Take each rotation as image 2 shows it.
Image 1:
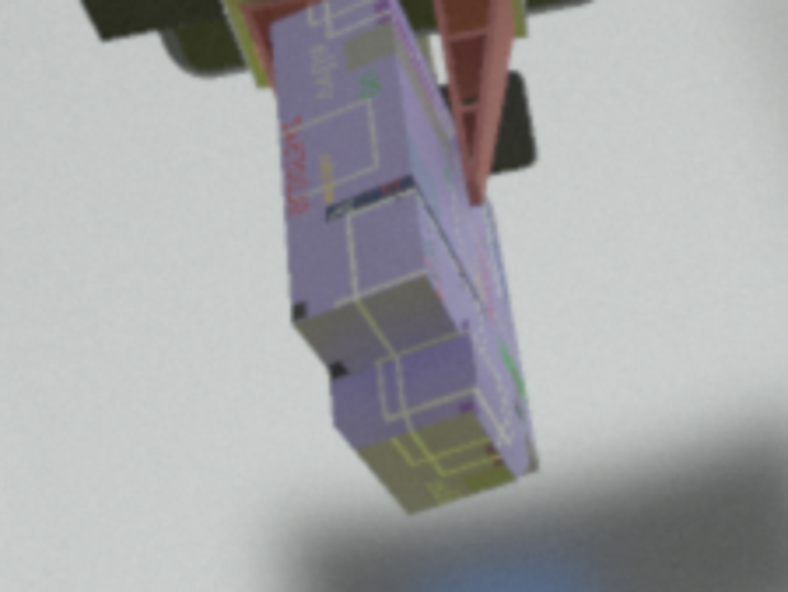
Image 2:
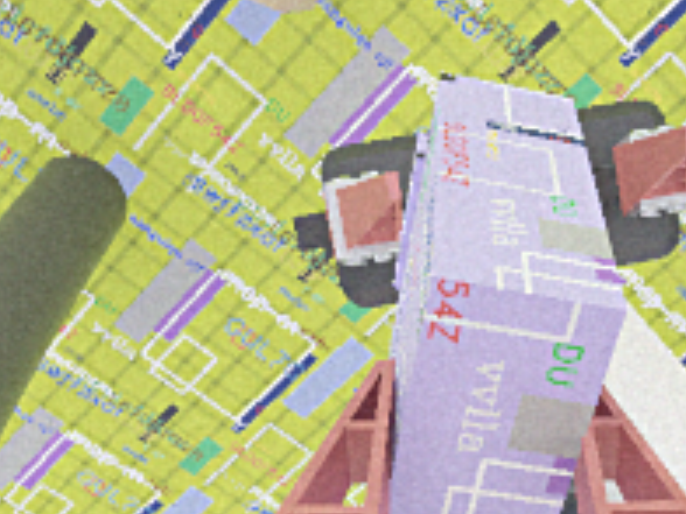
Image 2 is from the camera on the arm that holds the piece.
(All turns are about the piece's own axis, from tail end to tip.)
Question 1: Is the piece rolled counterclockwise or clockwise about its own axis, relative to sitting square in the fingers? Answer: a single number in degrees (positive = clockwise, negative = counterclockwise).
+12
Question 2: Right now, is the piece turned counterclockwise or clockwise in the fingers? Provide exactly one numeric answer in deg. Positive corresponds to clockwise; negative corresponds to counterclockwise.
+12
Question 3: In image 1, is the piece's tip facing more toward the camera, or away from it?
Toward
